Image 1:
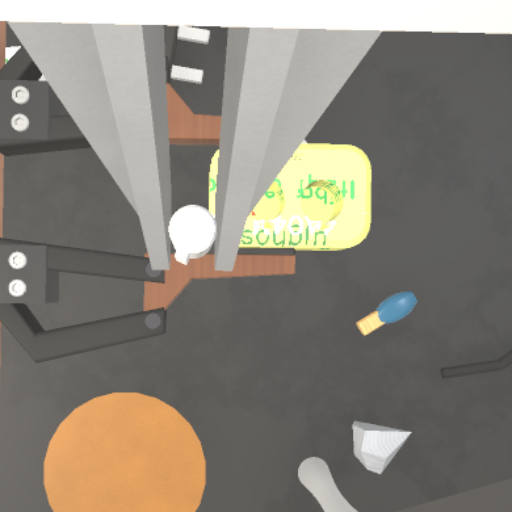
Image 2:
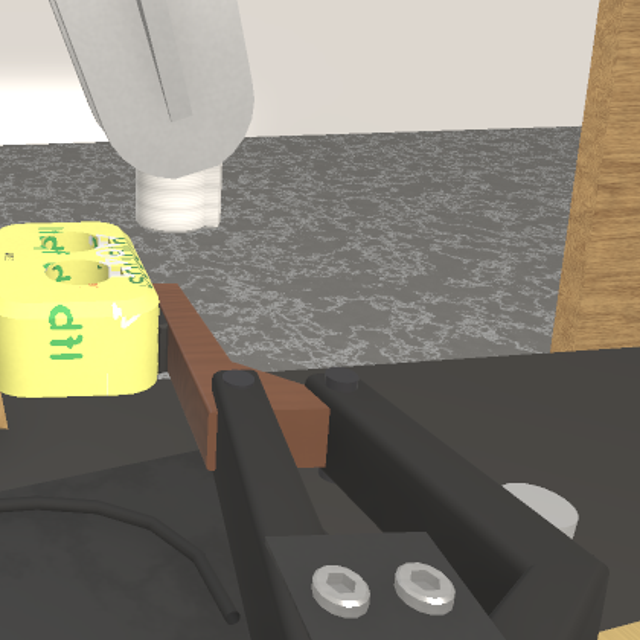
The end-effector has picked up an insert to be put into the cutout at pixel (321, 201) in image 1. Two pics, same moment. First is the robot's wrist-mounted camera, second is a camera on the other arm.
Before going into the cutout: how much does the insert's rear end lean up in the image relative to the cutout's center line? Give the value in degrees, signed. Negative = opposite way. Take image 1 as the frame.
0

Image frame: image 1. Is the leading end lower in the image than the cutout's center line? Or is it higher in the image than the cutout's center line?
Lower

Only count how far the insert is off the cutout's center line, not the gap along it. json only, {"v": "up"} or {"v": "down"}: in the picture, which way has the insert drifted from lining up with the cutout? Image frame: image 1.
{"v": "down"}

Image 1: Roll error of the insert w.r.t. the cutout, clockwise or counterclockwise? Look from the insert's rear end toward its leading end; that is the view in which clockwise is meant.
Clockwise
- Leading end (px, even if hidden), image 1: [192, 238]
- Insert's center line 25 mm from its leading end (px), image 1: [192, 229]
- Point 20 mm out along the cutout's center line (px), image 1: [336, 191]
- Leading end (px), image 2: [171, 223]
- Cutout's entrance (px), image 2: [71, 241]
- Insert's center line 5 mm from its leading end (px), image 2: [171, 191]
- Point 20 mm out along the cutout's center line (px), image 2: [70, 145]
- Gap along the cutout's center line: 1.54 cm
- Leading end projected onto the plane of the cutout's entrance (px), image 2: [169, 316]
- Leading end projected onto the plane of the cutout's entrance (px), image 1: [192, 242]

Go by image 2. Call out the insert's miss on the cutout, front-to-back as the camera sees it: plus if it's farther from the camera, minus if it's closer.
-34.7 mm

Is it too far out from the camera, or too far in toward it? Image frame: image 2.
Too far in toward the camera, 34.7 mm.
